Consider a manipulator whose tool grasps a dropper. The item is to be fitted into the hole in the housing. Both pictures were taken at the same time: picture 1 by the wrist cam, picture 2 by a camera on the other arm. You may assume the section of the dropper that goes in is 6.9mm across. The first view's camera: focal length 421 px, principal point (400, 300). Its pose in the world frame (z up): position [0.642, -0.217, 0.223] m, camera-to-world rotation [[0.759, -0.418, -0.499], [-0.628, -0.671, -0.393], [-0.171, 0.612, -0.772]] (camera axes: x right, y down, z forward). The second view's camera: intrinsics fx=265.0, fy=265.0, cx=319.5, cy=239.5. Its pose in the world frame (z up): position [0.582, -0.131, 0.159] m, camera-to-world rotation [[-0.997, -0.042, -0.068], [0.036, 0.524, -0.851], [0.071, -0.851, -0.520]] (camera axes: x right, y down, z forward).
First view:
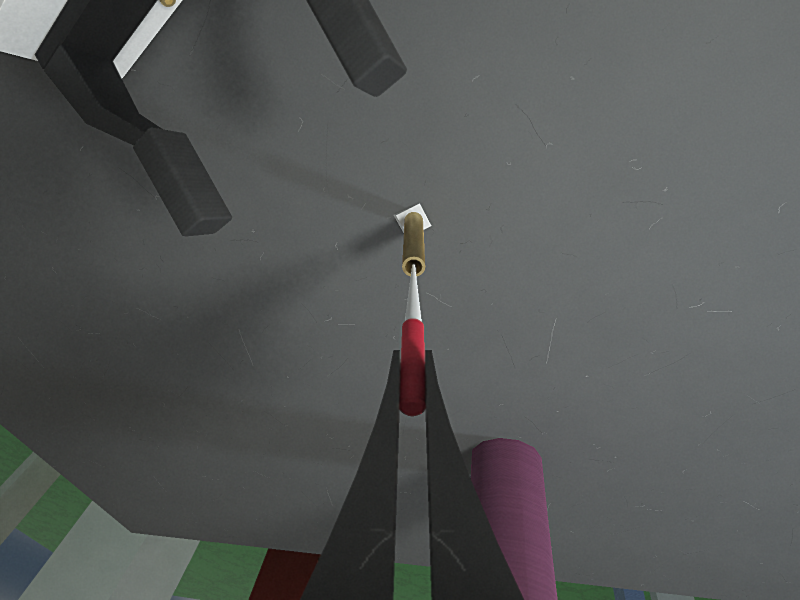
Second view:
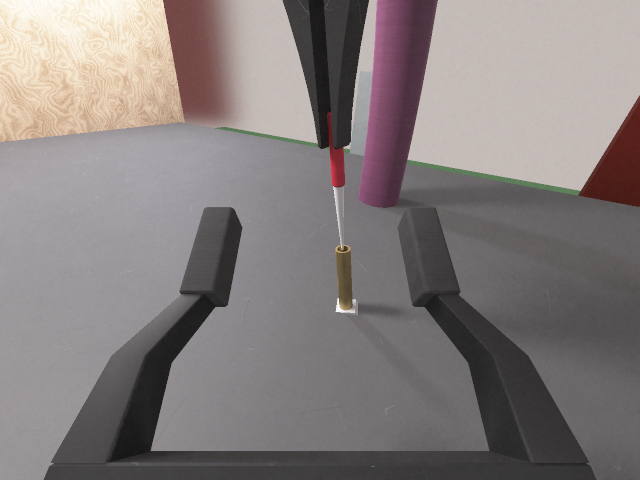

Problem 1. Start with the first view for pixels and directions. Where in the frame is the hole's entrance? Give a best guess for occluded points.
(413, 266)
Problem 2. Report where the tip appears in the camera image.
(413, 265)
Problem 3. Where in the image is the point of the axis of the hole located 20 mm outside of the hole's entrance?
(413, 289)
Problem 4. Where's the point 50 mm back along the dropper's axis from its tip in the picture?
(412, 329)
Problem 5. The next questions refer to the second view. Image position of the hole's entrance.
(342, 248)
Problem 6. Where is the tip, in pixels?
(342, 249)
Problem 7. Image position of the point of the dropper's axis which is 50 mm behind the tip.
(338, 181)
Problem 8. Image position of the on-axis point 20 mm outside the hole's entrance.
(341, 224)
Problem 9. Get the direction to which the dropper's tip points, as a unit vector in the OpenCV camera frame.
[0.09, 0.86, 0.50]
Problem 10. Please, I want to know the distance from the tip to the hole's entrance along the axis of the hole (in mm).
0 mm
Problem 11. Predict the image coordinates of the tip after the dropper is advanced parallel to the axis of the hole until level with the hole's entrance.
(342, 249)
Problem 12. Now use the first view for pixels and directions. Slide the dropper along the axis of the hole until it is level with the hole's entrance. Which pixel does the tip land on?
(413, 265)
